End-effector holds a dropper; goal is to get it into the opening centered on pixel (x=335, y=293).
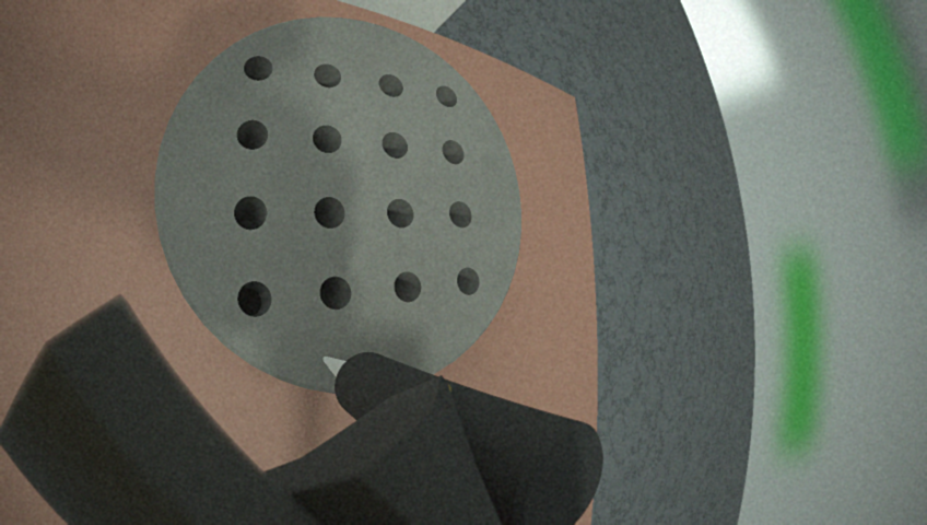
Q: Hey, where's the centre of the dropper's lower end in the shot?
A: (325, 359)
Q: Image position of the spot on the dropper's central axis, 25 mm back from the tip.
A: (346, 372)
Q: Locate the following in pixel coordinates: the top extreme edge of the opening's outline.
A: (337, 276)
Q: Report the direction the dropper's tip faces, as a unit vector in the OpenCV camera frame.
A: [-0.59, 0.06, 0.81]
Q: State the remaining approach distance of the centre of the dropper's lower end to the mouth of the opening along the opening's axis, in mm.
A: 2.2 mm
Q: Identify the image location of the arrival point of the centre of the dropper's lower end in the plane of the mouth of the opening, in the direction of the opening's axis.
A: (324, 358)
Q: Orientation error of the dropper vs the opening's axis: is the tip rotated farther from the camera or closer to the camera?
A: closer
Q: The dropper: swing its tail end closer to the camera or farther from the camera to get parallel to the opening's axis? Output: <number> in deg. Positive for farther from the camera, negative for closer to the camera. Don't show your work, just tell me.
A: -2
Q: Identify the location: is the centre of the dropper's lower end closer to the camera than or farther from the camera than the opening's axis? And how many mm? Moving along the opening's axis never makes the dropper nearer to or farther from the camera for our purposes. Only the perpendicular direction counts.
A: 3.0 mm closer
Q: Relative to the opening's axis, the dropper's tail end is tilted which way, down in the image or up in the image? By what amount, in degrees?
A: 5° down
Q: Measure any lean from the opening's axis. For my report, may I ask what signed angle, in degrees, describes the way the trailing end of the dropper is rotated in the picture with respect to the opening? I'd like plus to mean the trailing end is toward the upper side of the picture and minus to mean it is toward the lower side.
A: -5°
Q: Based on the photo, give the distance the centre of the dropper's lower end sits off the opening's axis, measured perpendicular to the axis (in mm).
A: 27.2
